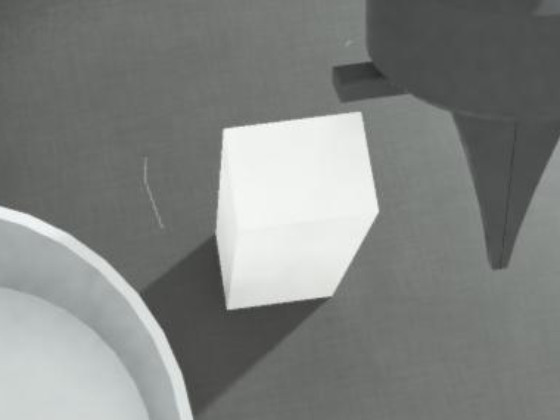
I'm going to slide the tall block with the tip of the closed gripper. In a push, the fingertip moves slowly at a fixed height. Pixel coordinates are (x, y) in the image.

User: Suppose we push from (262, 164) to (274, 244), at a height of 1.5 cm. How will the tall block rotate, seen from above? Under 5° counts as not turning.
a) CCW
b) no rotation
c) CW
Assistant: b
